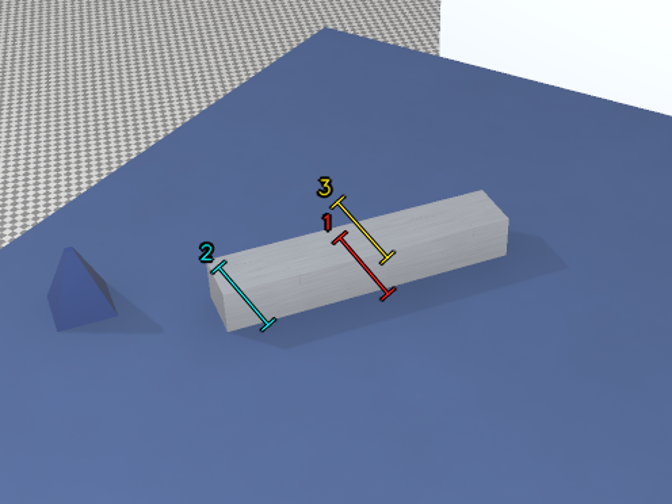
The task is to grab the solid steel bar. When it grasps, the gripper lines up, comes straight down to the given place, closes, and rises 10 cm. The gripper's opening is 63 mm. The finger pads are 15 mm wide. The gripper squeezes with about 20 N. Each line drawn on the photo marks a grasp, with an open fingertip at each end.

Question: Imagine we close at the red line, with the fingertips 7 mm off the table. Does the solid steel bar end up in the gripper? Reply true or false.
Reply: true
